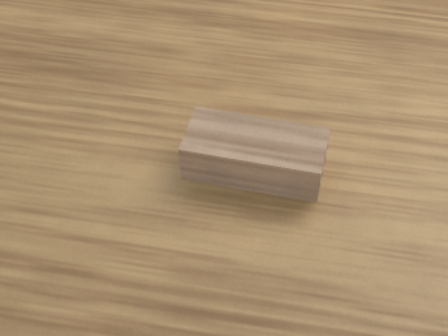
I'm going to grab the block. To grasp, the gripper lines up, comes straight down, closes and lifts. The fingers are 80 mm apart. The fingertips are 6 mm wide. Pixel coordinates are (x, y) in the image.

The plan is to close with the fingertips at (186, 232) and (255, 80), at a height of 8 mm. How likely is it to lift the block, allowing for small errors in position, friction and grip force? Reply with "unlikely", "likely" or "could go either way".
likely
